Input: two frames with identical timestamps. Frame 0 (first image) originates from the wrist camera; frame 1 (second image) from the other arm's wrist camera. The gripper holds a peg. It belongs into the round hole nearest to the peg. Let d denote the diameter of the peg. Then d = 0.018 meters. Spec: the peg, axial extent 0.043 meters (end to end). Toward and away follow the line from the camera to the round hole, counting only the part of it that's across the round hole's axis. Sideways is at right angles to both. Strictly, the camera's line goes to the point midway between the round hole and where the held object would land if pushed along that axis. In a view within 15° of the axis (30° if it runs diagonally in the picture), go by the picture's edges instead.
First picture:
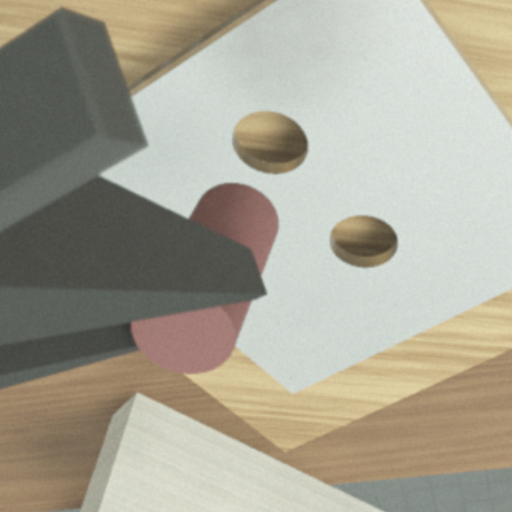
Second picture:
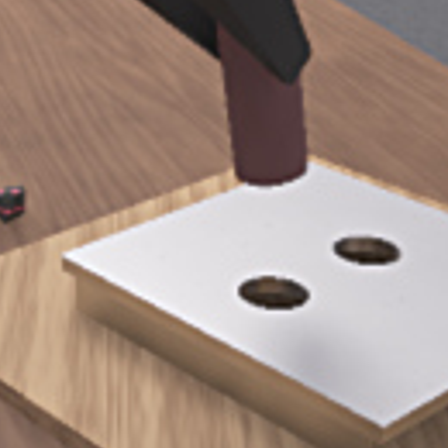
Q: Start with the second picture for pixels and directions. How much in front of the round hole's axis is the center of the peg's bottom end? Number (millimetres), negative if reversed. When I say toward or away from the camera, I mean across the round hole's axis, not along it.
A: 2.9

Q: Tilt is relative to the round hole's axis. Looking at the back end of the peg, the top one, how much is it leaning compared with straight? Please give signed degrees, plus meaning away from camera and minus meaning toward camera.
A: -5°

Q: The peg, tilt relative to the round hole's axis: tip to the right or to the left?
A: Right

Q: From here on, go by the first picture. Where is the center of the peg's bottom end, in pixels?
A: (237, 220)

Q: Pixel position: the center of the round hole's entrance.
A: (270, 143)

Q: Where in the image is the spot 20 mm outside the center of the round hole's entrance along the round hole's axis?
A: (258, 191)

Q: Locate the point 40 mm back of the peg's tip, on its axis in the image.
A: (188, 323)

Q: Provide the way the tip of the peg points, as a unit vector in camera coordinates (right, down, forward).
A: [-0.01, -0.51, 0.86]

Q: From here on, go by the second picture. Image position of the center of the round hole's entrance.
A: (273, 292)

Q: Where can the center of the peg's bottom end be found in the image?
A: (271, 169)

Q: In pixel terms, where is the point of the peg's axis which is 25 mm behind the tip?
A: (261, 75)

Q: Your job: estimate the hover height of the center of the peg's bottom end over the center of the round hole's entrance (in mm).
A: 35.7 mm

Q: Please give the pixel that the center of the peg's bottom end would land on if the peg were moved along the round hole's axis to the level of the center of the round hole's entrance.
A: (259, 297)

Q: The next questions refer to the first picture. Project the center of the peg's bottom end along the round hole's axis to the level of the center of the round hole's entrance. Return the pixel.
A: (261, 129)

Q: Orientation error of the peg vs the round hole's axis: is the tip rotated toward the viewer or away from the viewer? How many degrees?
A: Away, 10°

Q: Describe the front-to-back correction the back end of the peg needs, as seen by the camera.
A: Leaning away from the camera
